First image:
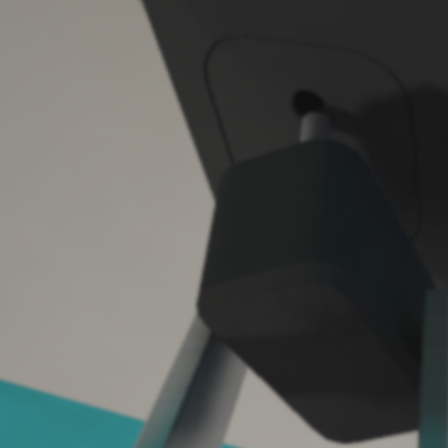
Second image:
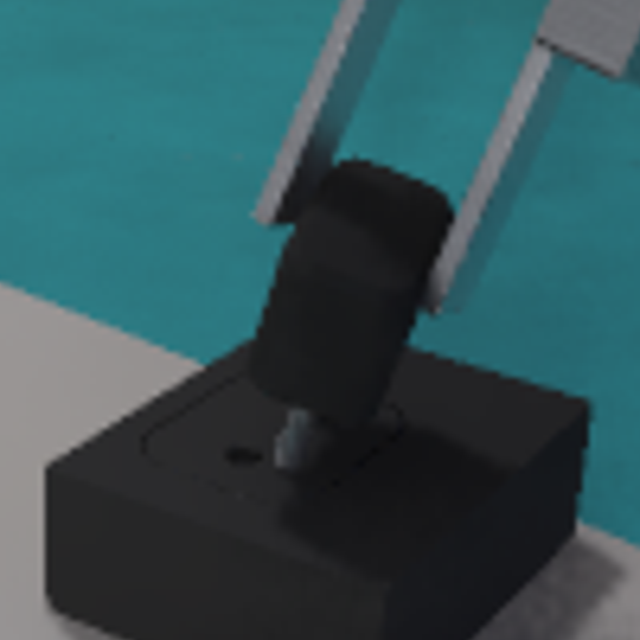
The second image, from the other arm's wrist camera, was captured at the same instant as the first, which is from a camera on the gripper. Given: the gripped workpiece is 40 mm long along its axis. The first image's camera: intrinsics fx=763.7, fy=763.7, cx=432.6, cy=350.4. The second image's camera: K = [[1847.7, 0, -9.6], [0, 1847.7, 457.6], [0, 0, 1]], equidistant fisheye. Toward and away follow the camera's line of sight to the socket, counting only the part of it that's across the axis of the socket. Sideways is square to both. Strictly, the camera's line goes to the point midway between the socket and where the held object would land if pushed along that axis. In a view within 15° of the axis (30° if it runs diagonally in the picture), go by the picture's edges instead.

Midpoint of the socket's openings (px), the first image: (318, 155)
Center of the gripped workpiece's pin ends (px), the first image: (343, 167)
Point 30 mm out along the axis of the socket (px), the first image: (248, 294)
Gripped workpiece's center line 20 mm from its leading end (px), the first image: (338, 260)
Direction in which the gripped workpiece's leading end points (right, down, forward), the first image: [-0.03, -0.82, 0.57]
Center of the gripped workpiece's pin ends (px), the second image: (301, 431)
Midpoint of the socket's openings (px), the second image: (275, 432)
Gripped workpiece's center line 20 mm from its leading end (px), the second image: (337, 331)
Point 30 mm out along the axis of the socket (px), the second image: (282, 259)
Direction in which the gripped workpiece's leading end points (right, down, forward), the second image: [-0.18, 0.77, 0.62]
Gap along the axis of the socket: 1.6 mm
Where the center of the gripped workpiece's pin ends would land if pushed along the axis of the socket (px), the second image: (300, 440)
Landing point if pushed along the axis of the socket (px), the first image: (346, 160)
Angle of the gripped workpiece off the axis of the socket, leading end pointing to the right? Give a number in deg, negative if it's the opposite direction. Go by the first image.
-14
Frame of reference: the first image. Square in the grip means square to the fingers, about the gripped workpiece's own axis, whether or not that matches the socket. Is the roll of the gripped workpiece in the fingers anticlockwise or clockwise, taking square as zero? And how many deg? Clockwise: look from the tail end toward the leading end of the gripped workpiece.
18° anticlockwise
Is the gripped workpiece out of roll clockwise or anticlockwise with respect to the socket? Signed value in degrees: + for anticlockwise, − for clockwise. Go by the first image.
18
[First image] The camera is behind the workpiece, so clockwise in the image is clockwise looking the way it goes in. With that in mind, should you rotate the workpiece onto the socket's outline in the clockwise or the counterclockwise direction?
Rotate it in the clockwise direction.
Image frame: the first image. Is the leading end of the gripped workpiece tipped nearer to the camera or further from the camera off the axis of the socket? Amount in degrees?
7° further
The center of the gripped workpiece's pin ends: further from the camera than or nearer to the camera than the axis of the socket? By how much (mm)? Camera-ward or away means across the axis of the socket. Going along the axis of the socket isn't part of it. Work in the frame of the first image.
2.1 mm nearer
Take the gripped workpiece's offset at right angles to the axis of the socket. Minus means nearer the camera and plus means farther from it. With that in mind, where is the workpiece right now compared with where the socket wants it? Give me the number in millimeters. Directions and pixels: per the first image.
-2.1 mm
